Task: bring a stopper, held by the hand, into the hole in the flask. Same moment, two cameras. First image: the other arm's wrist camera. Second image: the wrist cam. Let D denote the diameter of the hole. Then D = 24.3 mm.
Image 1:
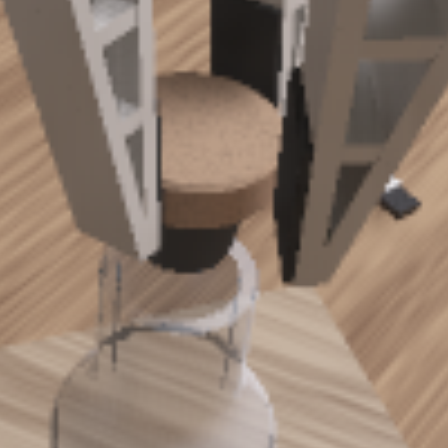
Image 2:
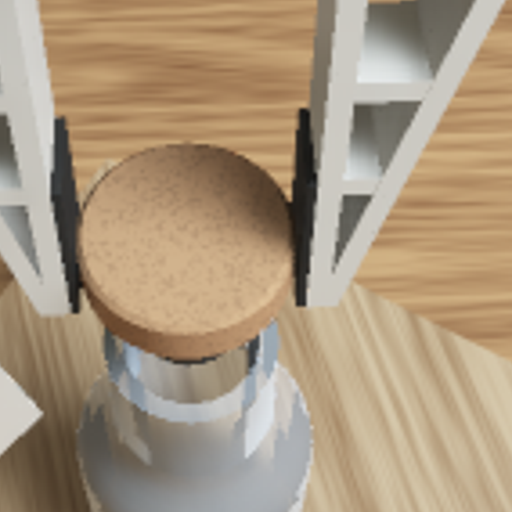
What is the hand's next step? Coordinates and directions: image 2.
It's lined up and straight, so push it straight in.
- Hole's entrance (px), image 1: [178, 274]
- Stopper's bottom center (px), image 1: [182, 237]
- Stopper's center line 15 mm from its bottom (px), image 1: [188, 178]
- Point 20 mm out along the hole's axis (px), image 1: [186, 198]
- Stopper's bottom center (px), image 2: [188, 313]
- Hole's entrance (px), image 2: [190, 339]
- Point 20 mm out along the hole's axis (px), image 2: [188, 286]
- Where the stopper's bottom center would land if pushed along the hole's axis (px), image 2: [189, 339]
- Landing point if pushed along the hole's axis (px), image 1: [178, 274]
